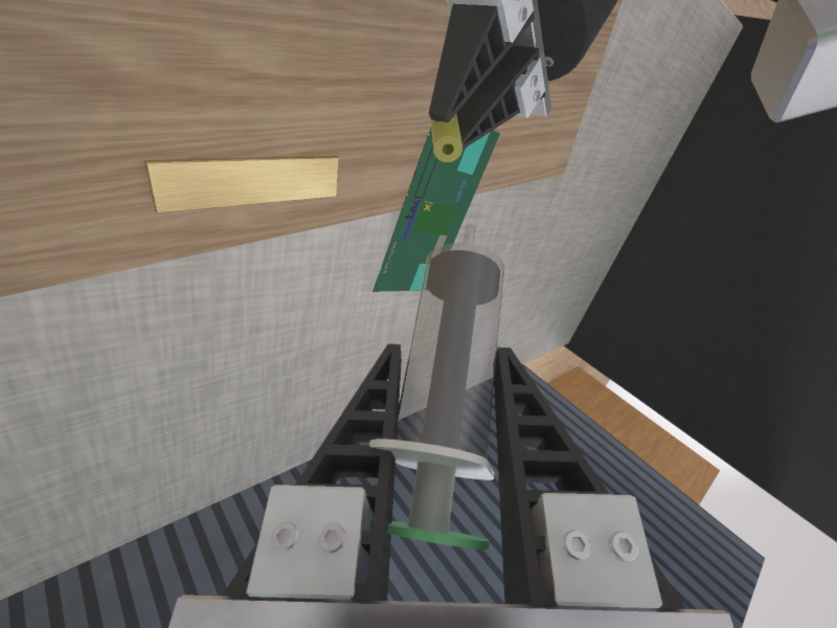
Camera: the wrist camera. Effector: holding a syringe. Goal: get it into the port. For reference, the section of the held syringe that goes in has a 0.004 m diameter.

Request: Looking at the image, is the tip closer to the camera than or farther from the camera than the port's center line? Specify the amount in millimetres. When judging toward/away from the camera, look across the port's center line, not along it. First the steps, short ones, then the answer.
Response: Tip at (470, 226), port at (448, 149)
Gap along the axis ≈ 48.8 mm
Pushed straight in, it lands at (456, 139)
Its miss has a component of 7.6 px closer to the camera
Scale that way ≈ 2.42 px/mm
Offset = 7.6 / 2.42 = 3.1 mm
Answer: 3.1 mm closer
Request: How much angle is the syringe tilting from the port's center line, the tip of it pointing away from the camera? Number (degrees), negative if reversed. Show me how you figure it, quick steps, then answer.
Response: If it were straight, the syringe would be seen about 42° from end-on
It's seen about 52° from end-on
Its rear end leans 52 - 42 = 10° farther from the camera, so its tip points closer to the camera
Answer: -10
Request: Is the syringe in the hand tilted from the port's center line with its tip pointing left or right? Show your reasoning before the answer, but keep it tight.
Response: Tip at (470, 226)
50 mm back along its center line: (448, 384)
If it were straight, that would be at (494, 370)
The difference has a component of 49.1 px left
At about 4.1 px/mm, that's 49.1 / 4.1 = 12.0 mm
Its rear end leans asin(12.0 / 50) = 14° that way, so its tip points right
Answer: Right
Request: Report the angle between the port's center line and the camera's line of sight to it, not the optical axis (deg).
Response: 32
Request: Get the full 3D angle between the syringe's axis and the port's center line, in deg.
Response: 17
